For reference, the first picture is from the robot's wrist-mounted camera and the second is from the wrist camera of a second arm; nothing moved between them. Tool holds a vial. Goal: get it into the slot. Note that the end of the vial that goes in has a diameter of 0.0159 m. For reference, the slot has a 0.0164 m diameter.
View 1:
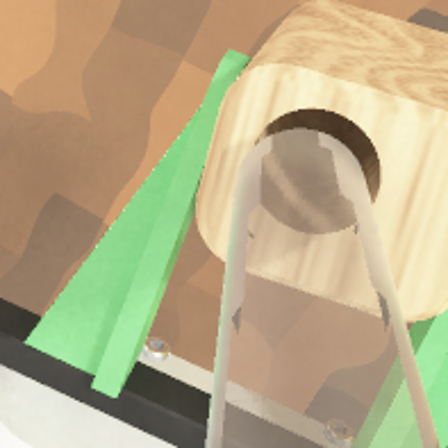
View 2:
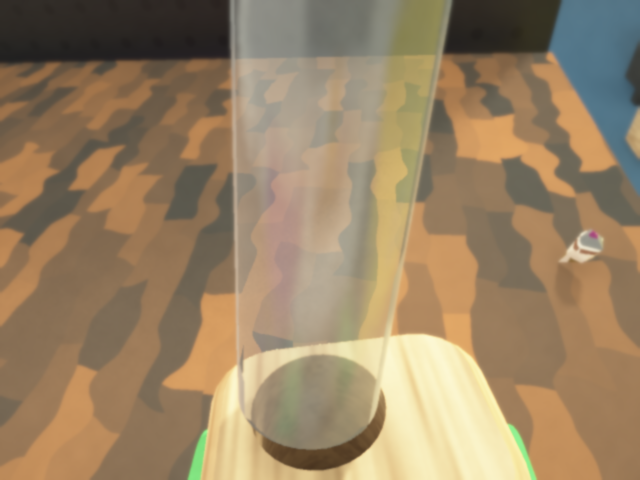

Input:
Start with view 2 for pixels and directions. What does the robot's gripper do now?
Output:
Tilt the vial's tail end 9° left and 4° toward the camera, pivoting on its leading end. Move the vial 1.0 mm right and 1.3 mm away from the camera. Then guide it straight in.
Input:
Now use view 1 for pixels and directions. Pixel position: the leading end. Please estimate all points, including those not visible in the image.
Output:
(299, 189)
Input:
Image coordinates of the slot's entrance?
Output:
(314, 171)
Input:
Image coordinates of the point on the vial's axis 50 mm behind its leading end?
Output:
(318, 412)
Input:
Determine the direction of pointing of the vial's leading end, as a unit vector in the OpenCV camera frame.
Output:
[0.05, -0.18, 0.98]
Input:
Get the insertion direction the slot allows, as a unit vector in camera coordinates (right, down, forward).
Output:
[0.22, -0.21, 0.95]
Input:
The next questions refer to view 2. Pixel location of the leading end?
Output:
(307, 394)
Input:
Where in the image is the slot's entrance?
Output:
(318, 405)
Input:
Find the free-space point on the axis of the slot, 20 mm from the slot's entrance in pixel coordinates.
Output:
(301, 274)
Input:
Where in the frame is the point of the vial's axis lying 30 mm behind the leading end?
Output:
(328, 135)
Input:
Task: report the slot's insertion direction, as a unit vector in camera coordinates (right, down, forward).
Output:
[0.08, 0.84, 0.54]
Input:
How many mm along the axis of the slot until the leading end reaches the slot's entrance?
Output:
3.8 mm
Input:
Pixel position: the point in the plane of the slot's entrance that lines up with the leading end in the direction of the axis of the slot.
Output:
(310, 415)
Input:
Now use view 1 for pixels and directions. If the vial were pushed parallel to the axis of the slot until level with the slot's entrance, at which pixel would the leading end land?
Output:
(304, 179)
